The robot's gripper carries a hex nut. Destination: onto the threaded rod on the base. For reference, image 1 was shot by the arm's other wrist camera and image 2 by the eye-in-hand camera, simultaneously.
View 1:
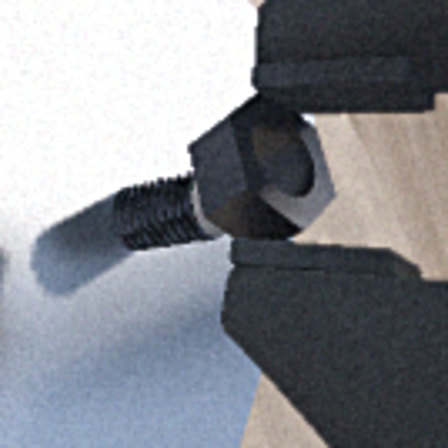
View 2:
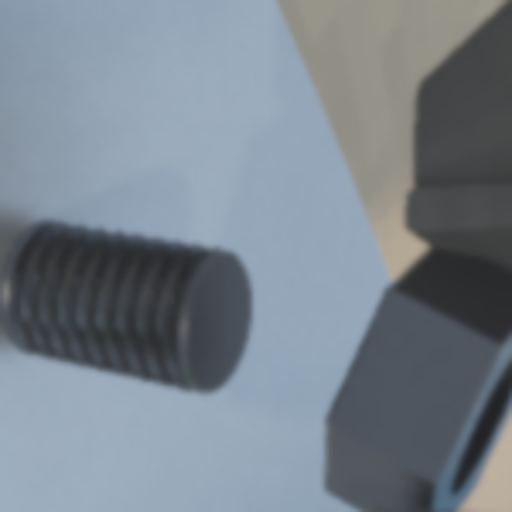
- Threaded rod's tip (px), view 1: (212, 203)
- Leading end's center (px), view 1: (239, 186)
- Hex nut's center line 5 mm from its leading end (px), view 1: (272, 164)
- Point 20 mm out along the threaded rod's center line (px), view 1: (371, 171)
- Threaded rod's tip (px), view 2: (220, 323)
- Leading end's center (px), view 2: (380, 363)
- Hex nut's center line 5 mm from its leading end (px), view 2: (459, 406)
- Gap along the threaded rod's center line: 7.4 mm
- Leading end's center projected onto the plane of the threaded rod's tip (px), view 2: (262, 337)
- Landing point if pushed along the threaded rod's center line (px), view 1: (183, 198)

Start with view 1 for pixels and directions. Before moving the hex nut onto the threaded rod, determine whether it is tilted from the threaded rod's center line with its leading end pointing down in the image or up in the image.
Down

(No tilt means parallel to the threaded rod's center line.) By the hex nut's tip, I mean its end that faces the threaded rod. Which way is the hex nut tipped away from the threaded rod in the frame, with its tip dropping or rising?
dropping

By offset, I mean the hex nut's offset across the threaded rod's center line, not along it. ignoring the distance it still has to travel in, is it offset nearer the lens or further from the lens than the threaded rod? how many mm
nearer the lens, 5.1 mm

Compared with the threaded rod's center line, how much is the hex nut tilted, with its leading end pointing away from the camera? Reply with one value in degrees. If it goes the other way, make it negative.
7

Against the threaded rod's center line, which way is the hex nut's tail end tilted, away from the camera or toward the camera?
Toward

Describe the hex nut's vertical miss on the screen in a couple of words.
Too far up

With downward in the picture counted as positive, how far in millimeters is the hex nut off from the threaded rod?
-1.1 mm
